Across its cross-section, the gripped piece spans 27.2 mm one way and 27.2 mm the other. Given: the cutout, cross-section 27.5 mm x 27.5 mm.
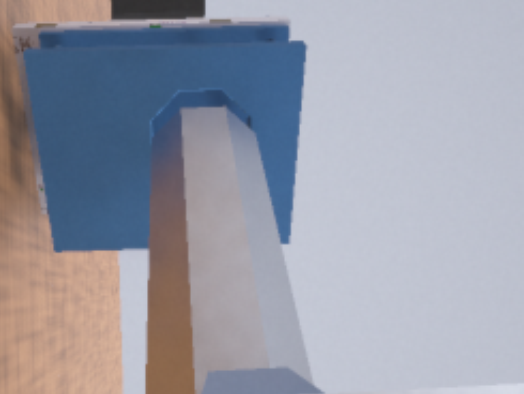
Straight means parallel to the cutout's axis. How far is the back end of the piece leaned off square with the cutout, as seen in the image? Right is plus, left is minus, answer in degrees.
-2°

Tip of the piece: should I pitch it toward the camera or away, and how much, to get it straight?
Away, 9°
